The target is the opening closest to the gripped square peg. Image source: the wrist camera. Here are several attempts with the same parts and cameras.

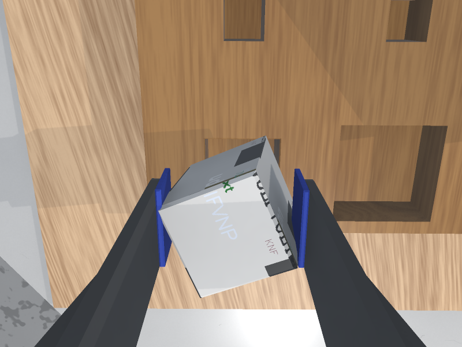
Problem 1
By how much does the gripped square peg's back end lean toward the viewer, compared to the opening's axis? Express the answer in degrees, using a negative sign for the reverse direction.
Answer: 3

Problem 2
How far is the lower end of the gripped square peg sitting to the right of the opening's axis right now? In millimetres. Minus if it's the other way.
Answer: 0

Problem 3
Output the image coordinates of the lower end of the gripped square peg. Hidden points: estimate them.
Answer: [243, 186]

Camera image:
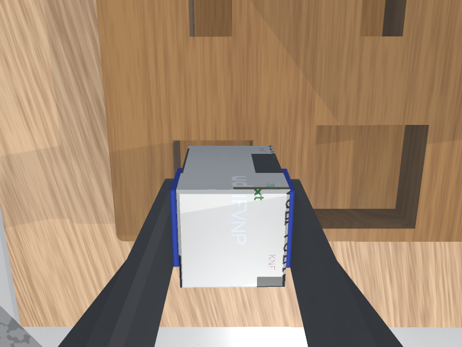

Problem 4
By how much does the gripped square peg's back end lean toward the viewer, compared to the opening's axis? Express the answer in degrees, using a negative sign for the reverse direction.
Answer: -2

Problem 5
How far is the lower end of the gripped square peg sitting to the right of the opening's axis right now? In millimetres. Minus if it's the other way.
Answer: 6

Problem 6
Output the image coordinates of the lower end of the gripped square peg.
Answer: [230, 184]

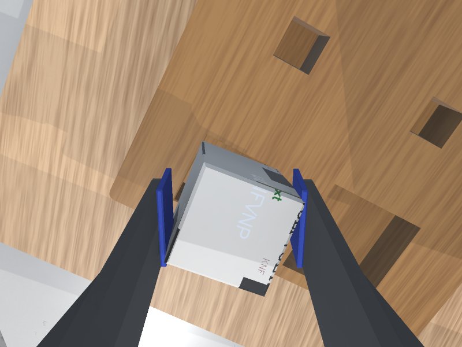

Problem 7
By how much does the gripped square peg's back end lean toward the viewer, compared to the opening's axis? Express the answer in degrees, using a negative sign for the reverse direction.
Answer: 8

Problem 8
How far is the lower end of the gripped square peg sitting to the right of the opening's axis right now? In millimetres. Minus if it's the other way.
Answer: 0

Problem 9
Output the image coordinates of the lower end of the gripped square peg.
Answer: [225, 191]
